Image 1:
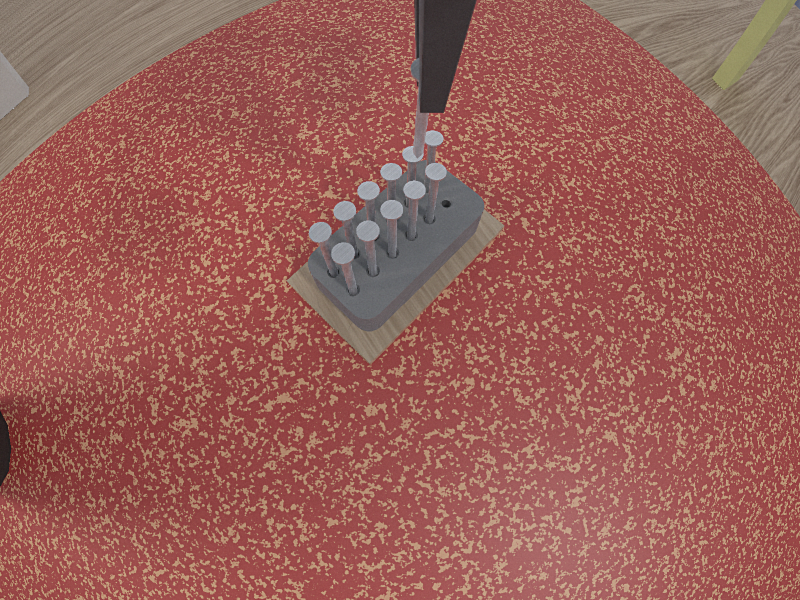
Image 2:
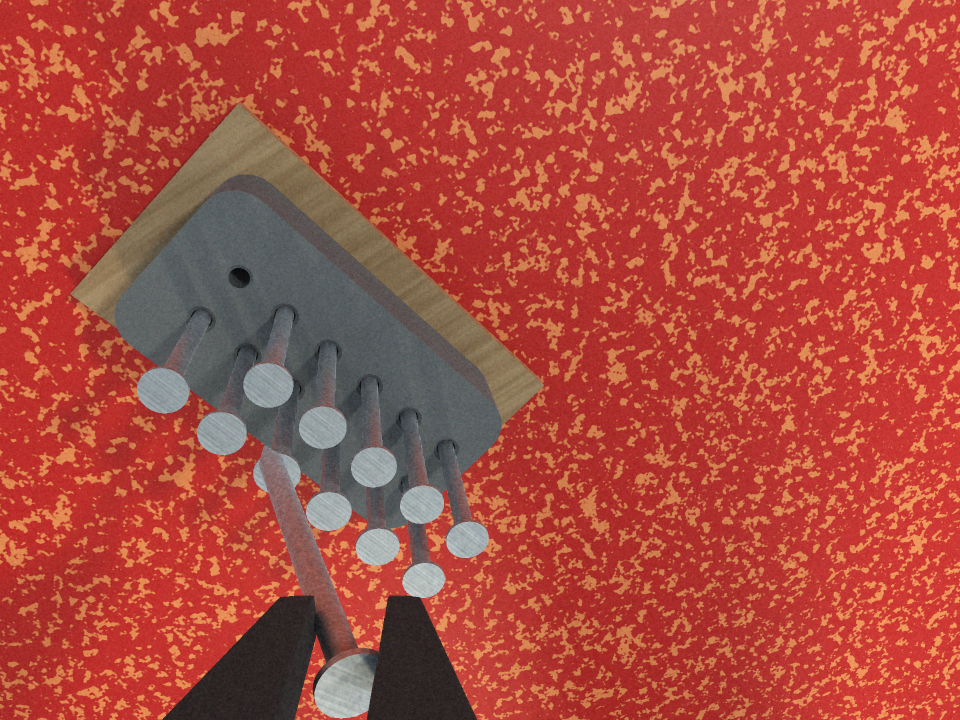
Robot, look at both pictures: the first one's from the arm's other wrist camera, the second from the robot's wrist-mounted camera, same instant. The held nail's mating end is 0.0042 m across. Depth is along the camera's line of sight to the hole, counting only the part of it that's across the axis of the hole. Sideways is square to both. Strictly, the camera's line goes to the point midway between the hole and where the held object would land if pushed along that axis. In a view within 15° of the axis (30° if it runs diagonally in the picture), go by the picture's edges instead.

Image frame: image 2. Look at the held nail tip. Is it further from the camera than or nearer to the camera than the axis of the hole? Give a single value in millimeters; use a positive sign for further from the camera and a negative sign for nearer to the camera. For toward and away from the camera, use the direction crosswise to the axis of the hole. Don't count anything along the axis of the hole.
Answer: 13.4
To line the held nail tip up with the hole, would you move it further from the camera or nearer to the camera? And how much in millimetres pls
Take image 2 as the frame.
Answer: 13.4 mm nearer
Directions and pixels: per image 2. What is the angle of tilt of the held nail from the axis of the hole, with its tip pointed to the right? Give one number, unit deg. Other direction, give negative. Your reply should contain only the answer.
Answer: -14
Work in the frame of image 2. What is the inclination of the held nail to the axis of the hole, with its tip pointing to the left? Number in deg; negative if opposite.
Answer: 14
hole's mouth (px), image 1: (446, 202)
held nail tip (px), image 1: (417, 157)
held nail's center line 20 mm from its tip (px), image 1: (419, 136)
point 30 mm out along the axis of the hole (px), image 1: (453, 169)
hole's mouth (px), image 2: (238, 279)
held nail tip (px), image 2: (265, 446)
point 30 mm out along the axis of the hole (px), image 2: (219, 320)
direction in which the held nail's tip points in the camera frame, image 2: [-0.39, -0.35, 0.85]
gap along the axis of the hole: 50.2 mm
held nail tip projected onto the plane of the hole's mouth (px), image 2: (285, 349)
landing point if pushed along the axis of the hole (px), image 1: (413, 217)
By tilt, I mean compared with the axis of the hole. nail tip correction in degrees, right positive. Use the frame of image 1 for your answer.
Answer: 2
